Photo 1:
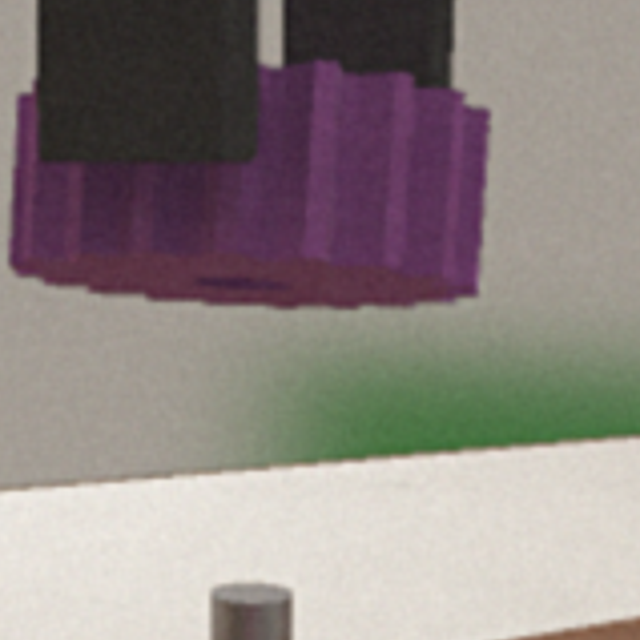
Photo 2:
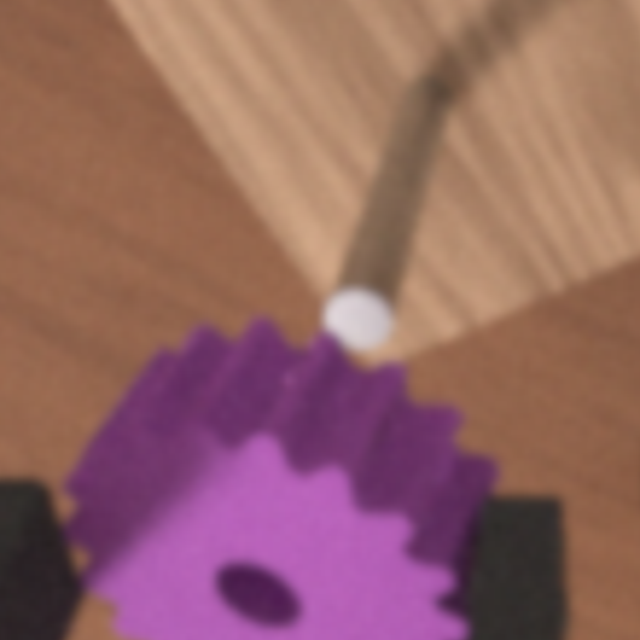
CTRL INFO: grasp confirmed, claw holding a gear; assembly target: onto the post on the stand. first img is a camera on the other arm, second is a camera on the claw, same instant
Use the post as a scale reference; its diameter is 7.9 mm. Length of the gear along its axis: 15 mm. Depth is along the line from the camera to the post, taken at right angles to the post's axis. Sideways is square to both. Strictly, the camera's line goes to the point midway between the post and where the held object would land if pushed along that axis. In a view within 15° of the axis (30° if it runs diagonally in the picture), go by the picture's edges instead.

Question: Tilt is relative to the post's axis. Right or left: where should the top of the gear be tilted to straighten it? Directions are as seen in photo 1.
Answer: left
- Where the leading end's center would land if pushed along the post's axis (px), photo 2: [361, 331]
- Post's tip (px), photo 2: [358, 320]
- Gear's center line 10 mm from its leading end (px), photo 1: [248, 170]
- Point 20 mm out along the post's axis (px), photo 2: [326, 427]
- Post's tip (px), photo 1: [251, 592]
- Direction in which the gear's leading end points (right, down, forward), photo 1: [-0.06, 1.00, 0.05]
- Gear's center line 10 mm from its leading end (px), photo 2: [277, 558]
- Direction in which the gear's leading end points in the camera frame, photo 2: [0.19, -0.52, 0.83]
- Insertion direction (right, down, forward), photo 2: [0.00, -0.50, 0.87]
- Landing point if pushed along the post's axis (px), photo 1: [235, 590]
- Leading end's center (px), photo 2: [315, 489]
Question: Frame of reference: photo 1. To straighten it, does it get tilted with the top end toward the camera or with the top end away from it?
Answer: Top toward
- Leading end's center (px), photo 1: [241, 284]
